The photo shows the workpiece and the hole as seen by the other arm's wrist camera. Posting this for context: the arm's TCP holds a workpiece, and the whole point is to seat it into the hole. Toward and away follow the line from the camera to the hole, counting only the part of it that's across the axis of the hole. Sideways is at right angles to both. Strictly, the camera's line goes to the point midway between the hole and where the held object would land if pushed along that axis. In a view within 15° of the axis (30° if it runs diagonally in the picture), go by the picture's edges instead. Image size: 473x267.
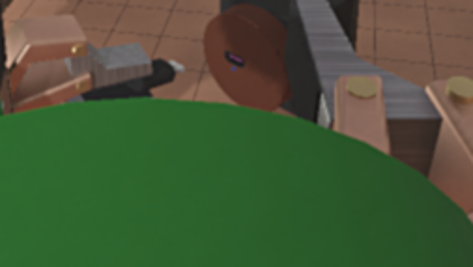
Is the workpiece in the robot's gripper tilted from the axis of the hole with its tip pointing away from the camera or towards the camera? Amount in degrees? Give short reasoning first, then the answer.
If it were straight, the workpiece would be seen about 55° from end-on
It's seen about 47° from end-on
Its rear end leans 55 - 47 = 8° towards the camera, so its tip points away from the camera
Final answer: 8° away
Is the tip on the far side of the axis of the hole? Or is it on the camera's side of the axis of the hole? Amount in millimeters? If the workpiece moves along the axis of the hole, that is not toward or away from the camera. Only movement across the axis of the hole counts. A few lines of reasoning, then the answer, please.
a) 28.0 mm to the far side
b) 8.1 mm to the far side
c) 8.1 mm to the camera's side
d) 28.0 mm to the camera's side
Tip at (178, 66), hole at (234, 59)
Gap along the axis ≈ 20.2 mm
Pushed straight in, it lands at (211, 45)
Its miss has a component of 12.1 px away from the camera
Scale that way ≈ 1.5 px/mm
Offset = 12.1 / 1.5 = 8.1 mm
Final answer: b
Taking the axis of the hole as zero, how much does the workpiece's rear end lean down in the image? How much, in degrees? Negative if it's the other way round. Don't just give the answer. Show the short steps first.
Tip at (178, 66)
10 mm back along its center line: (160, 71)
If it were straight, that would be at (160, 76)
The difference has a component of 4.5 px up in the image
At about 2.56 px/mm, that's 4.5 / 2.56 = 1.8 mm
Its rear end leans asin(1.8 / 10) = 10° that way, so its tip points down in the image
Final answer: -10
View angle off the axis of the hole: 51°
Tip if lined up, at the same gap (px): (200, 81)
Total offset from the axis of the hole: 12.6 mm
